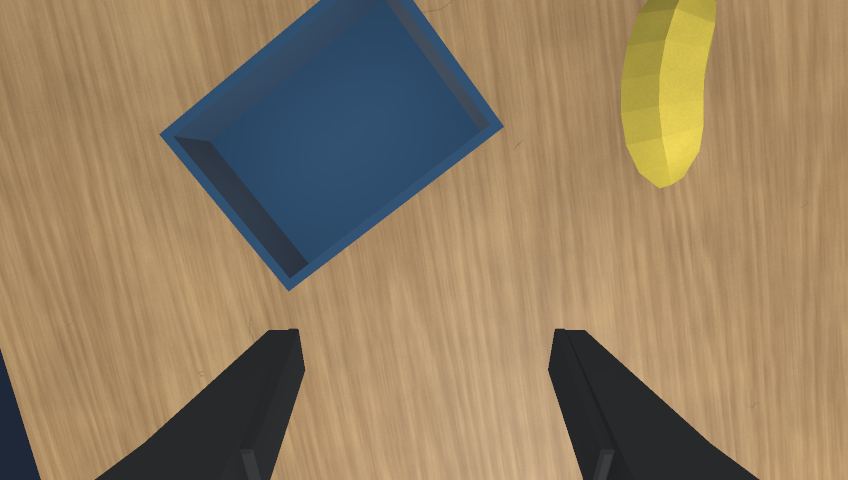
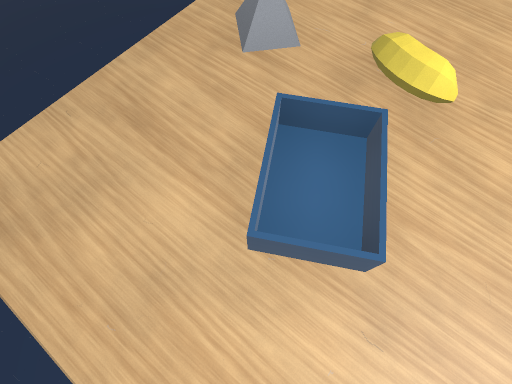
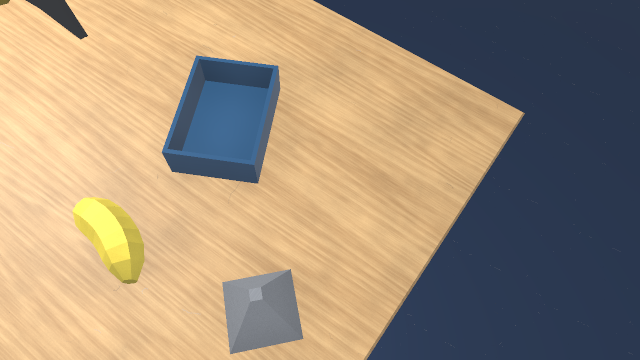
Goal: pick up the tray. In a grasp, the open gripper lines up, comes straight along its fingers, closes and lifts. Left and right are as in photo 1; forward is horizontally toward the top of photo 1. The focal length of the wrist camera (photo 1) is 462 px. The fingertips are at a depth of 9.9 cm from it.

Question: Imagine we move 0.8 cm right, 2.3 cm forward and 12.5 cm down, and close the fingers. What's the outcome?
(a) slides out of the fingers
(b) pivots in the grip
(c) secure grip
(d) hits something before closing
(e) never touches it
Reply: d

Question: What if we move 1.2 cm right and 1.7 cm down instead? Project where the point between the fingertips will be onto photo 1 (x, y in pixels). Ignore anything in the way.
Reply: (473, 323)

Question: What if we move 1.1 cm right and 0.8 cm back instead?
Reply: (479, 383)

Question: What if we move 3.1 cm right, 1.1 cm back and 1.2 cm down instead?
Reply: (555, 371)

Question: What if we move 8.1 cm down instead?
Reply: (426, 270)
